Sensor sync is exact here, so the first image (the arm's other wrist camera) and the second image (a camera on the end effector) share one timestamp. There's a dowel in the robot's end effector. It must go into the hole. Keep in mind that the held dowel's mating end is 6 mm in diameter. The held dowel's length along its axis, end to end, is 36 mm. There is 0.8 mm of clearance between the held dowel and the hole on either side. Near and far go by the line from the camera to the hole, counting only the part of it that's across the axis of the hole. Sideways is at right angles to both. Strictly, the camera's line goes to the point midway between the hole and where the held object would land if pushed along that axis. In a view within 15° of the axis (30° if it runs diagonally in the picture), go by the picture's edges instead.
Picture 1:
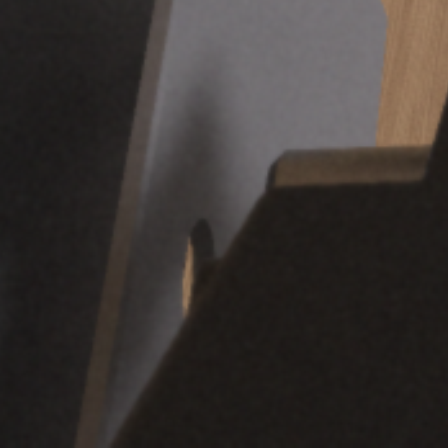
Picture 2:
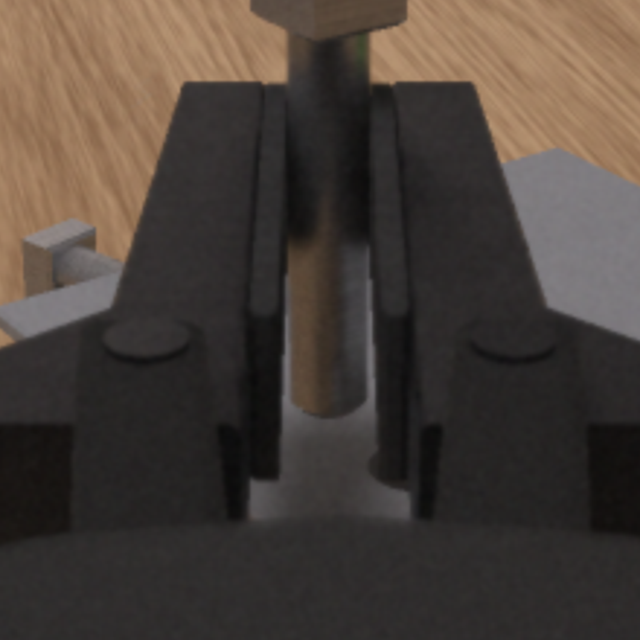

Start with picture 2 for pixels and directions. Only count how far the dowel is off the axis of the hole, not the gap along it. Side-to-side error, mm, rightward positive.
-7 mm
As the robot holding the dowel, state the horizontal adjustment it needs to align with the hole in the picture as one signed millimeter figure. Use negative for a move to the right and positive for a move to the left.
-7 mm
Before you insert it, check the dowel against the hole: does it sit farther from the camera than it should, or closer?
Closer
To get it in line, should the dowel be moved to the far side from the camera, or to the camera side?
To the far side from the camera, 1 mm.
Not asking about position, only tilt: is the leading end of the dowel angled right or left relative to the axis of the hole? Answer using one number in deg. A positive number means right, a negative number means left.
0
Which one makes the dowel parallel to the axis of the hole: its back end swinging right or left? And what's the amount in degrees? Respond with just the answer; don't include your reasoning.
0°
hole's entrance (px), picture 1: [199, 277]
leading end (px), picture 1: [272, 197]
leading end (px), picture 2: [328, 404]
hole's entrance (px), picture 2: [416, 466]
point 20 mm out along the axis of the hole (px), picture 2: [420, 230]
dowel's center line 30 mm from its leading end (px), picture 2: [328, 29]
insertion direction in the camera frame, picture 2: [0.00, 0.93, 0.38]
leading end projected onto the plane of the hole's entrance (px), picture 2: [328, 474]
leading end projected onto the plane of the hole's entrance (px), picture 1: [183, 200]
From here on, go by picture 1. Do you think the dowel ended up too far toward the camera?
Yes
